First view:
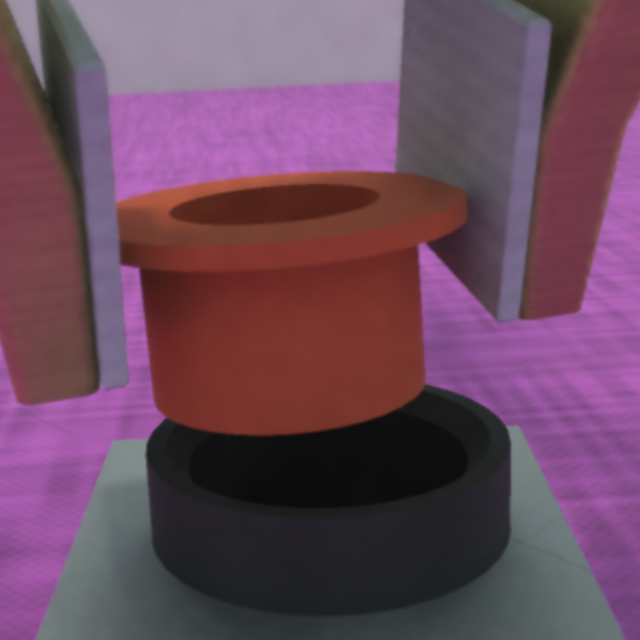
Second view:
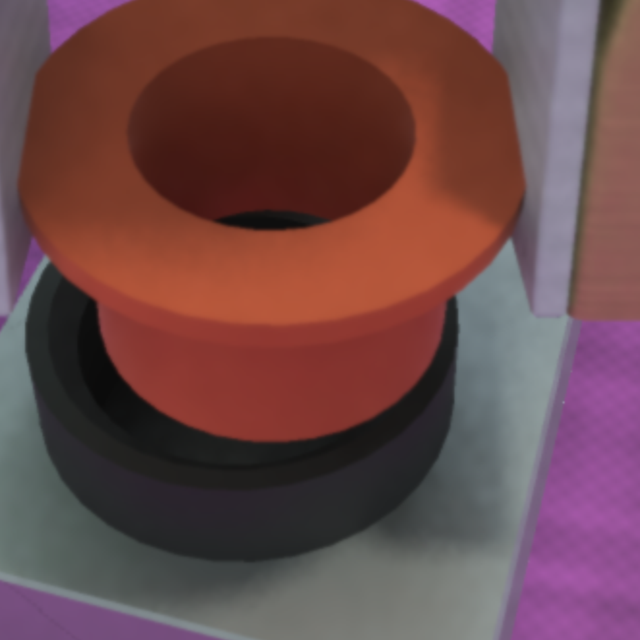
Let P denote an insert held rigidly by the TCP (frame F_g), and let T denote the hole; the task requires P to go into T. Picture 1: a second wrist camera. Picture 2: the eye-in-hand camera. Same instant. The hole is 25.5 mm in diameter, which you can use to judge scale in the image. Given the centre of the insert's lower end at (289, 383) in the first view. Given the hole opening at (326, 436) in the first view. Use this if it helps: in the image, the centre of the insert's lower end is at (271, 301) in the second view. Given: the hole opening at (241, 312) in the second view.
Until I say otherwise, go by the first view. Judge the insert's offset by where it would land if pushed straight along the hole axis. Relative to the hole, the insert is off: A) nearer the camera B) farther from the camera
B
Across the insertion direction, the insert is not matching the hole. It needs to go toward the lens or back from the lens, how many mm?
Toward the lens, 2.2 mm.
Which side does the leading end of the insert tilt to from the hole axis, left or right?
Right
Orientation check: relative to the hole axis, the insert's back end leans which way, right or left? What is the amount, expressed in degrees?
Left, 2 degrees
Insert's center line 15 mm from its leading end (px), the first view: (276, 224)
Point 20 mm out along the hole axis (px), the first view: (319, 221)
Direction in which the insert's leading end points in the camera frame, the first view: [0.08, 0.97, 0.22]
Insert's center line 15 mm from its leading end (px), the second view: (271, 149)
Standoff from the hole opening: 4.4 mm
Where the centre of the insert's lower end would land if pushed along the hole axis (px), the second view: (273, 341)
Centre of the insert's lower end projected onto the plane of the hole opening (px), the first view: (291, 428)
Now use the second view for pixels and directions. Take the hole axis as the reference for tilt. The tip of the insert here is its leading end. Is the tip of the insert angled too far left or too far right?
Too far left
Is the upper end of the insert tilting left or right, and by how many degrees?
Right, 2 degrees
